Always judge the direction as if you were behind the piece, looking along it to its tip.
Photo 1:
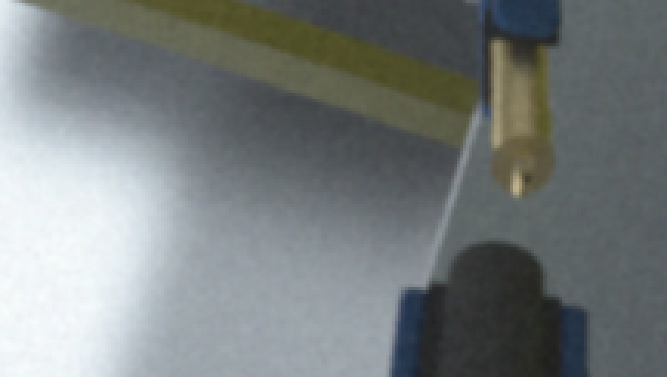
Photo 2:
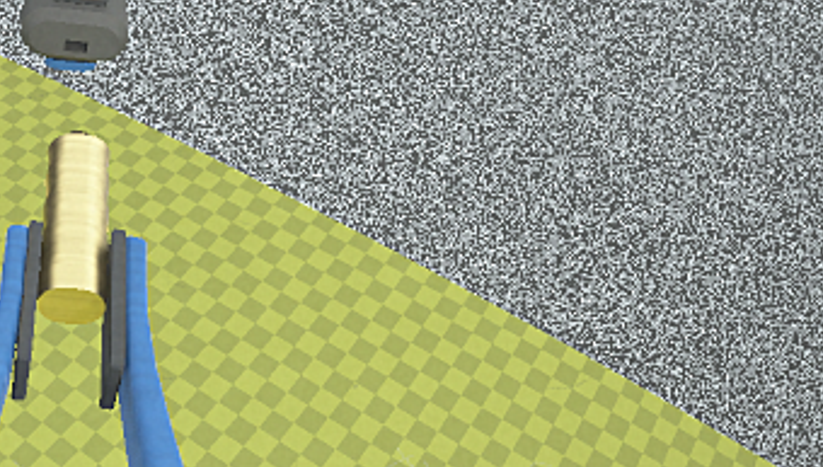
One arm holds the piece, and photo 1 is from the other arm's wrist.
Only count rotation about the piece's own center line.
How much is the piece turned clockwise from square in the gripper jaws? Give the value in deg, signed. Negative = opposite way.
0

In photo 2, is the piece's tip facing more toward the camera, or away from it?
away

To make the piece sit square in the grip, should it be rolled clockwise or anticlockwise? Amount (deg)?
0°
